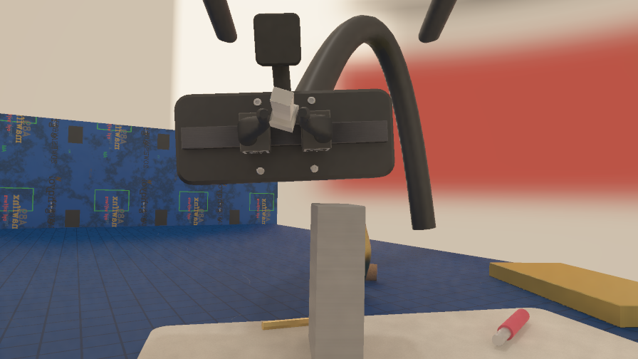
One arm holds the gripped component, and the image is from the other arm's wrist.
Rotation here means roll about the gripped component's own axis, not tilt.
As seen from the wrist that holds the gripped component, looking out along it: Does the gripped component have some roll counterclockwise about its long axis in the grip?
yes
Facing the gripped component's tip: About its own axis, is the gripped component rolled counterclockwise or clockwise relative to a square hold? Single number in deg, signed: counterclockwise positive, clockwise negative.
-18
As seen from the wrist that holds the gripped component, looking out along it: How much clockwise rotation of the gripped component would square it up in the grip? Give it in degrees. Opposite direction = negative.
18
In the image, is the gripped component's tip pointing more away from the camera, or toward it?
toward
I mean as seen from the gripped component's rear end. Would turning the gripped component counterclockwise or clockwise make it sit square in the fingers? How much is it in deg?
clockwise, 18°
